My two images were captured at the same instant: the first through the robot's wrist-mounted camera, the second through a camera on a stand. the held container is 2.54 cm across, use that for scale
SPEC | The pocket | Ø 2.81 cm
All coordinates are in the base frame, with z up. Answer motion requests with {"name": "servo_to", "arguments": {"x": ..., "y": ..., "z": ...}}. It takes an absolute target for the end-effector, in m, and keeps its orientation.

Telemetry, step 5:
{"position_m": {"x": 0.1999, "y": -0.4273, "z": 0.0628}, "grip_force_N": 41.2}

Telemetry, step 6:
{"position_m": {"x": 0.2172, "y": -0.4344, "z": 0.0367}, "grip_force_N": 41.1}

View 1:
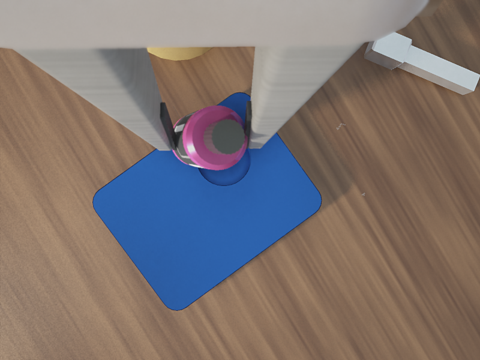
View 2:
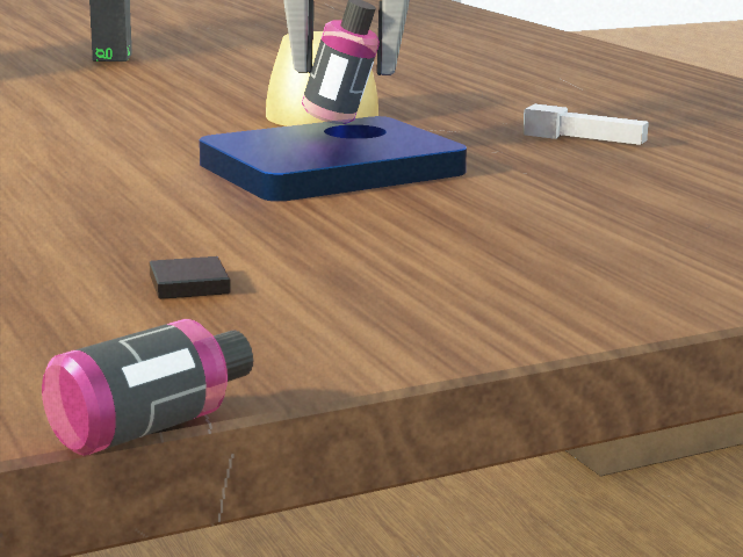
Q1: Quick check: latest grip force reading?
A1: 41.1 N
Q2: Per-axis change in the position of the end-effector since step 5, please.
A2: {"x": 0.0173, "y": -0.0071, "z": -0.0261}
